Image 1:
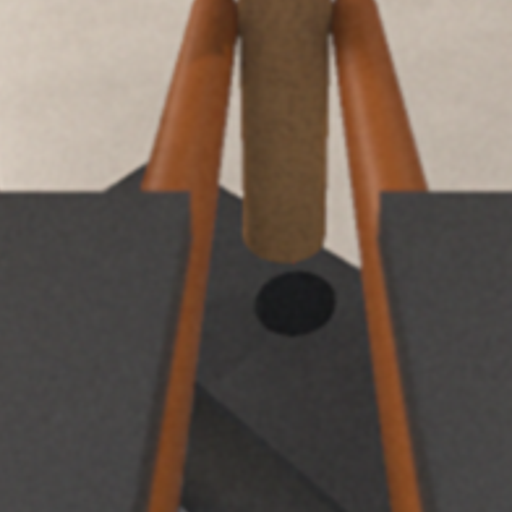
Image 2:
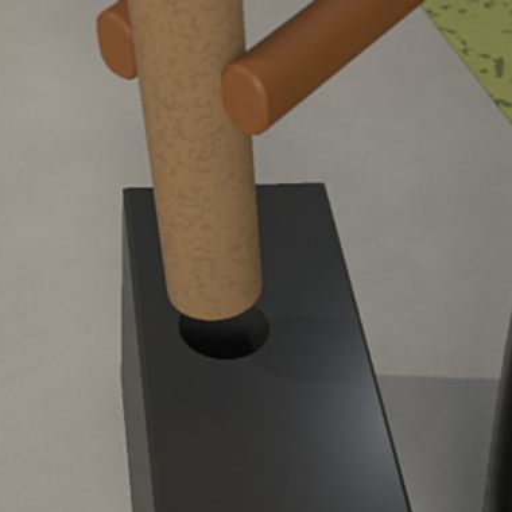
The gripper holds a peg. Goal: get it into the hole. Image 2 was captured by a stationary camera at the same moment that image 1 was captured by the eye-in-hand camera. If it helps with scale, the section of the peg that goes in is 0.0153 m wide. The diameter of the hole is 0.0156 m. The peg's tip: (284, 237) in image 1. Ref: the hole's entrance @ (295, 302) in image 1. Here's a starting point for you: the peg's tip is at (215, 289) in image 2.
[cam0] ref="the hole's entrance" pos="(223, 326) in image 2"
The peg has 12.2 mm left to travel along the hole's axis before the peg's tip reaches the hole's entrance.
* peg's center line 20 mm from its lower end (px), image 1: (284, 146)
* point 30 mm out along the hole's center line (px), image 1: (279, 178)
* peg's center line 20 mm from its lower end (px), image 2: (205, 194)
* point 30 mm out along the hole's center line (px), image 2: (235, 189)
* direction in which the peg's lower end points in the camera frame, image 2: [0.07, 0.70, 0.71]
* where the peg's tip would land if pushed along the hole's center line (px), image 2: (211, 342)
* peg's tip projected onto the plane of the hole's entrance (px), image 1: (290, 284)
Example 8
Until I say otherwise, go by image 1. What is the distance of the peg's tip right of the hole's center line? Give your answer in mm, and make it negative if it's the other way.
-0.4
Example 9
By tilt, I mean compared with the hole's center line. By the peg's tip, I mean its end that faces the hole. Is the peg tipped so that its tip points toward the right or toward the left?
Its tip points toward the left.
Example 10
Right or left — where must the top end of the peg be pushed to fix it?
It must be pushed to the left.
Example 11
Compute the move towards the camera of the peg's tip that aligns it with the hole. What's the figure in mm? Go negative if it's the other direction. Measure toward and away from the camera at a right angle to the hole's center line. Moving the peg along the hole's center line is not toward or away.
4.4
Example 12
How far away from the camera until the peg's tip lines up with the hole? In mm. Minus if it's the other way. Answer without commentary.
-4.4
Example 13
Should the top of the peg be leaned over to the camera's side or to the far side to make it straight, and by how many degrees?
To the camera's side, 4 degrees.
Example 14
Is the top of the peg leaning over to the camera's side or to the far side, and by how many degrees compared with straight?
To the far side, 4 degrees.
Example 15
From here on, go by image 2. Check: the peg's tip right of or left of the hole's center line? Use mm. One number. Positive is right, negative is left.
-1.9
